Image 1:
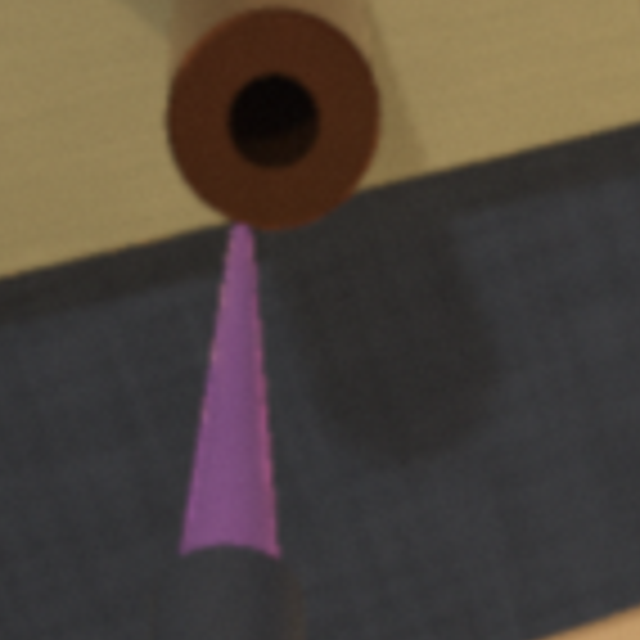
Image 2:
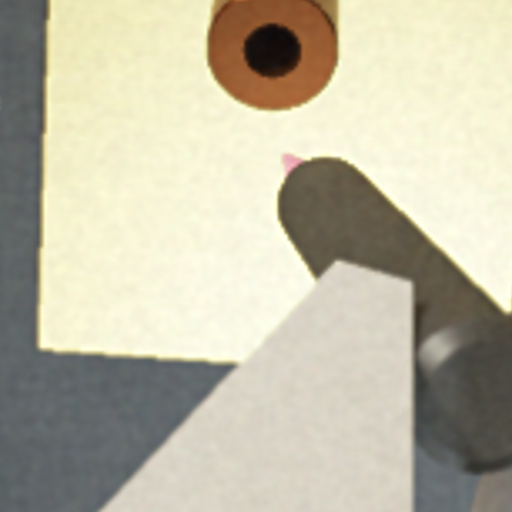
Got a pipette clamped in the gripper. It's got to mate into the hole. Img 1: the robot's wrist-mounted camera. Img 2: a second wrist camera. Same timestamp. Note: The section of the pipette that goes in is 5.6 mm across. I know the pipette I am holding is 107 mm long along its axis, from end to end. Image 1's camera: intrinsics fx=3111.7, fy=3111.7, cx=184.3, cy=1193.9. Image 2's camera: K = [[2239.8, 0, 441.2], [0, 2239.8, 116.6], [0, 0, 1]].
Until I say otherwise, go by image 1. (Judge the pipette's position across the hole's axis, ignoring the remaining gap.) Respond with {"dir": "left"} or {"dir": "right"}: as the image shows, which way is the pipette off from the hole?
{"dir": "left"}
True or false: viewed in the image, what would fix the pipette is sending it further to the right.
True
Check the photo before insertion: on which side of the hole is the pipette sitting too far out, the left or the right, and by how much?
The left, 2.4 mm
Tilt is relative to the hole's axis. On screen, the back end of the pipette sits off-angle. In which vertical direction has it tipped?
Down
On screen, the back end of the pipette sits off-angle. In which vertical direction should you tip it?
Up
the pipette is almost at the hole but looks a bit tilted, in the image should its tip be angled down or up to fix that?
its tip should be angled down.
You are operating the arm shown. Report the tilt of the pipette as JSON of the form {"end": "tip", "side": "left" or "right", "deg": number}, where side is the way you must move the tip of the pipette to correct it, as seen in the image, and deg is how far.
{"end": "tip", "side": "left", "deg": 2}
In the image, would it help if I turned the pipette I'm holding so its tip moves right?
No
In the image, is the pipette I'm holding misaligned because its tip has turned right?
Yes
